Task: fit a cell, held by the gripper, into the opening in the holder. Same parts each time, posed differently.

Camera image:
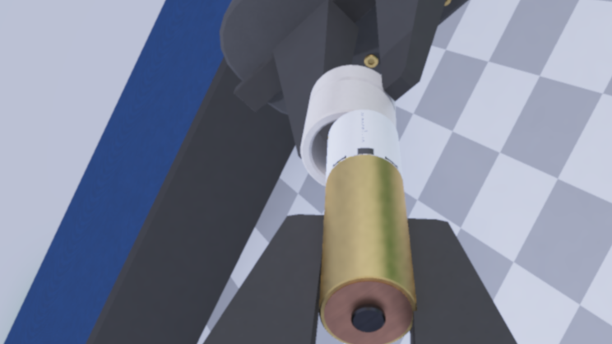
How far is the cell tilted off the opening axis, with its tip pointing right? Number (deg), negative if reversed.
-2.3
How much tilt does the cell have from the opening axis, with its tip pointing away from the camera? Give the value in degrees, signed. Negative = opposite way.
-0.8
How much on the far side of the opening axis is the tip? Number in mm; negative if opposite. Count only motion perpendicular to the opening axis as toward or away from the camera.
-5
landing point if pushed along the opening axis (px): (363, 135)
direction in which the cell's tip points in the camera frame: [0.01, -0.53, 0.84]

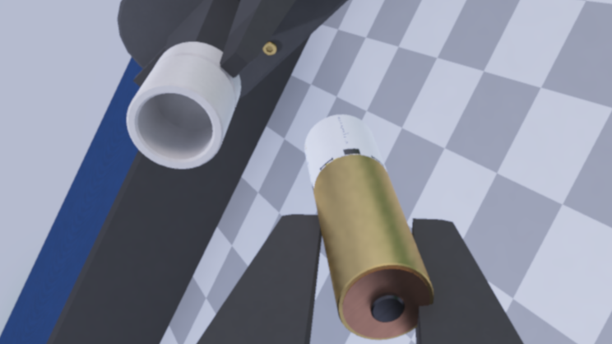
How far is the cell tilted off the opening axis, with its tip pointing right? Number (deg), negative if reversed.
-9.4
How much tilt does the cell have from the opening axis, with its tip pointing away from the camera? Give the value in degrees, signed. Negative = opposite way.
5.2
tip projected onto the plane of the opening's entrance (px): (339, 141)
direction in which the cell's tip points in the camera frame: [-0.14, -0.48, 0.87]

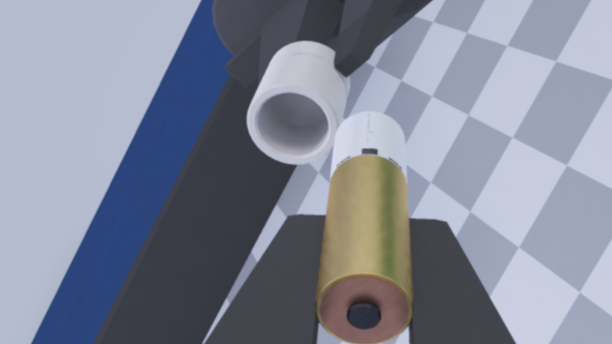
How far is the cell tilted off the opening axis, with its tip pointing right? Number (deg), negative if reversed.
-3.4
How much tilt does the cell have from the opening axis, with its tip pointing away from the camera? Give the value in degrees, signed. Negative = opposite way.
2.5
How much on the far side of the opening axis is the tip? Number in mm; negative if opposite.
-5
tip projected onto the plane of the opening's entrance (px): (372, 124)
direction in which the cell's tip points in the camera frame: [0.05, -0.52, 0.85]
